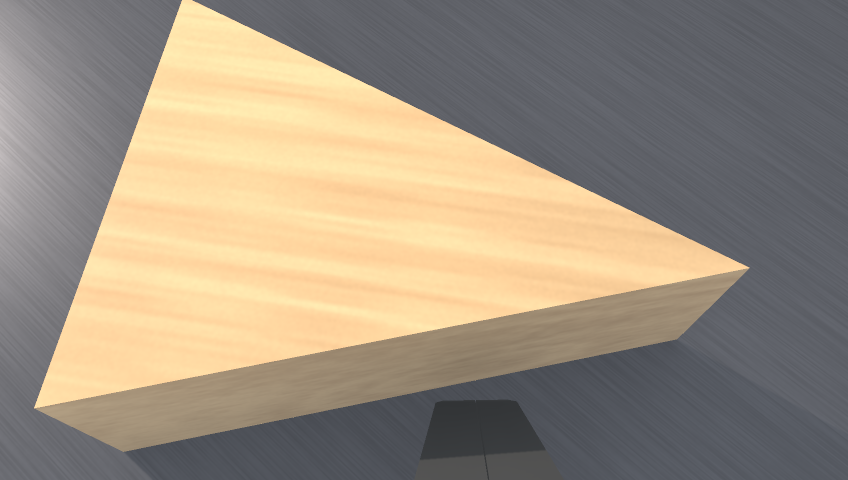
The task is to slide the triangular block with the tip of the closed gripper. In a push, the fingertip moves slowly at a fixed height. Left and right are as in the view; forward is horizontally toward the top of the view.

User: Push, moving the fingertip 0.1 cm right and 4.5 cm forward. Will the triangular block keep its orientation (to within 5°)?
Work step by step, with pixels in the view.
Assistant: The push goes from [475, 411] to [472, 171].
In the view, it goes mostly up.
The center of mass is at [333, 252]. Projected to the push's height, it's at [337, 270].
The push's line passes right of the center of mass.
Pushing up, right of the center of mass, turns it counterclockwise.
Answer: No
